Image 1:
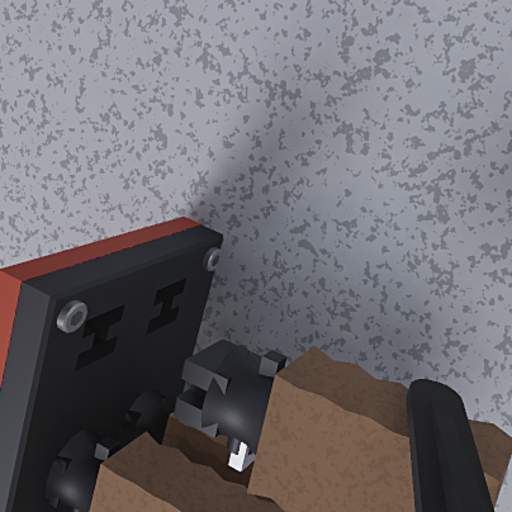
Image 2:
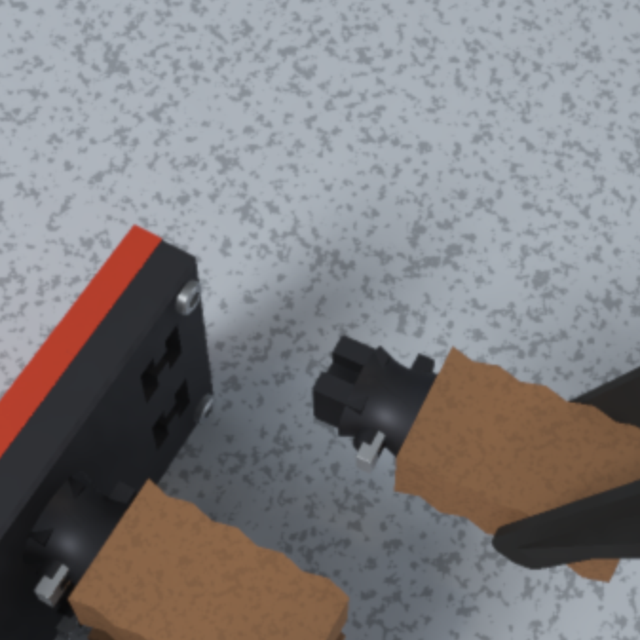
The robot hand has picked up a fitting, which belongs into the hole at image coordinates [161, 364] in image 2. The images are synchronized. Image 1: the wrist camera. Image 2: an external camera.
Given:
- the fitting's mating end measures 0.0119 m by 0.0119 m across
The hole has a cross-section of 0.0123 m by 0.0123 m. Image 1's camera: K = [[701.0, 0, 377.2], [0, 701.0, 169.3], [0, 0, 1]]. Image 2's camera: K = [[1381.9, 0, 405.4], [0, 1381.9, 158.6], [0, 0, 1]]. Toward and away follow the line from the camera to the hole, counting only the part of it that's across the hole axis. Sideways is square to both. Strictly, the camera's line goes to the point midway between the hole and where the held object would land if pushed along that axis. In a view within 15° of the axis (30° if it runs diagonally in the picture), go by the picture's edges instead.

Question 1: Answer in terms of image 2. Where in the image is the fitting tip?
(327, 375)
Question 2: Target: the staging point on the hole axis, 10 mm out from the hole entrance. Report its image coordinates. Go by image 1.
(136, 355)
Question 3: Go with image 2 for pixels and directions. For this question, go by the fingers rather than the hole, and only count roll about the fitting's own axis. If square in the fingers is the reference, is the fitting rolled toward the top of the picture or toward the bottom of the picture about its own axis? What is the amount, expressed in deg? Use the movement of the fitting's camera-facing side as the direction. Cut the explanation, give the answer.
0.0°
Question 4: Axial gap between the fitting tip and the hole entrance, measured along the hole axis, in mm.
30.3 mm
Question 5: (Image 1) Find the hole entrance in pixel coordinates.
(100, 336)
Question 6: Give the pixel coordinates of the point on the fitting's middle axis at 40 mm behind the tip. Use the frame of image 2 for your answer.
(532, 467)
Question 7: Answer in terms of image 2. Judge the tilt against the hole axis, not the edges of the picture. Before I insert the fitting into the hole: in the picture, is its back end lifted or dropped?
Lifted
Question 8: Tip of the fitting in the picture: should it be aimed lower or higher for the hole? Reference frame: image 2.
higher
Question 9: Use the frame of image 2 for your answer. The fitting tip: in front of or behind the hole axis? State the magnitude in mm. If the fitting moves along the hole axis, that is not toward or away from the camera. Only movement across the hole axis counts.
in front, 6.0 mm
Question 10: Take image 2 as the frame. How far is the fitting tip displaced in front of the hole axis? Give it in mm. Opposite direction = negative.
6.0
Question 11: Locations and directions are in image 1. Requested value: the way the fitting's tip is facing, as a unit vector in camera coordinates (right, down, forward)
[-0.90, -0.30, 0.33]
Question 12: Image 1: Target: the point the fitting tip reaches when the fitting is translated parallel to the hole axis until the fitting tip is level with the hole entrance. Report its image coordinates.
(75, 313)
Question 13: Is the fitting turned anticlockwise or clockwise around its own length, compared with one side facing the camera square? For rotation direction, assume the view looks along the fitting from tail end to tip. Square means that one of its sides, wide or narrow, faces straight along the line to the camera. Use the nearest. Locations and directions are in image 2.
clockwise
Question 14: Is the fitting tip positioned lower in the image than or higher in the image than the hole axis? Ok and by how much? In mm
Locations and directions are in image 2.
higher, 12.0 mm
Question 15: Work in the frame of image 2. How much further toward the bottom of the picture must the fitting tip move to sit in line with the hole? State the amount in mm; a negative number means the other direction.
12.0
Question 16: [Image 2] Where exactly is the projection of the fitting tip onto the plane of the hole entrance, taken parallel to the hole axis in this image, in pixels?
(184, 301)
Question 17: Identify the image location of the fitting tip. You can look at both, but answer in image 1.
(197, 375)
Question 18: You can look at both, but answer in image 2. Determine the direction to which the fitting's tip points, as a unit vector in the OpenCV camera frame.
[-0.91, -0.36, 0.22]
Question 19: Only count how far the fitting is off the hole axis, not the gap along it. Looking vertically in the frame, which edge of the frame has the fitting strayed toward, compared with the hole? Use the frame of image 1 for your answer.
The top edge
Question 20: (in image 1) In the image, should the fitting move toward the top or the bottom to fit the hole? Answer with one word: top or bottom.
bottom
